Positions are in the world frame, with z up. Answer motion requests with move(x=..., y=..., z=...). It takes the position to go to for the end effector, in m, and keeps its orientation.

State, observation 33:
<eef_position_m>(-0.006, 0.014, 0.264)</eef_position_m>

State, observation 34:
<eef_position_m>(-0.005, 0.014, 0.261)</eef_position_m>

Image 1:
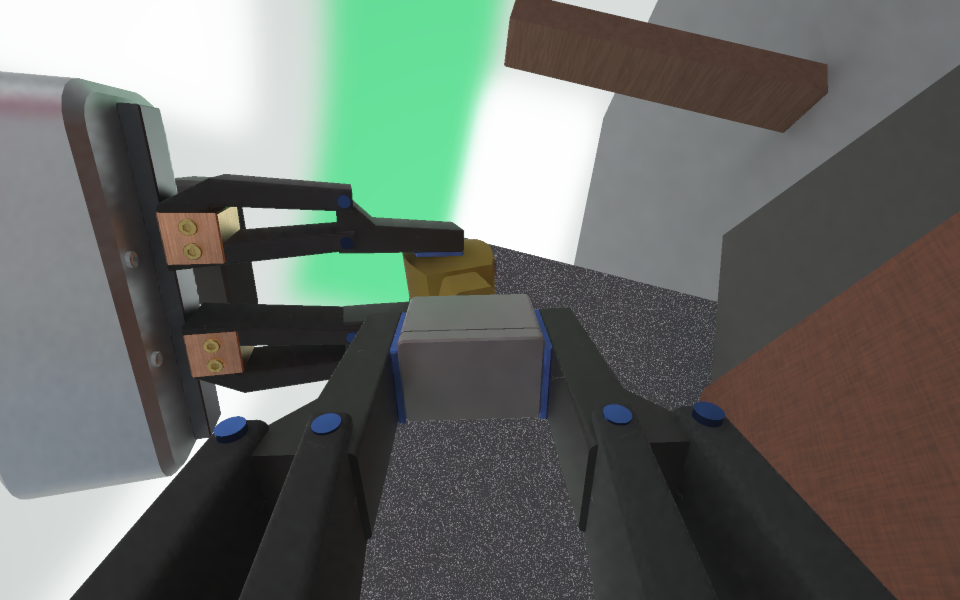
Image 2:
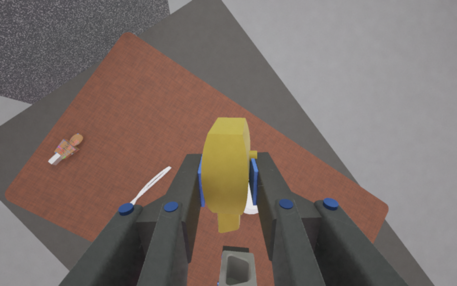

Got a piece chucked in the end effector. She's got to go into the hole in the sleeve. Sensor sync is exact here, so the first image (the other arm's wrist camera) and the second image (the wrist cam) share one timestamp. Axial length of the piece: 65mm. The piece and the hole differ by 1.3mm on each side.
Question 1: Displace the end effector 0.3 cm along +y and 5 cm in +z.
move(x=-0.005, y=0.017, z=0.311)
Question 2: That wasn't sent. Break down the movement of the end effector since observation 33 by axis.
(0.001, 0.000, -0.003)
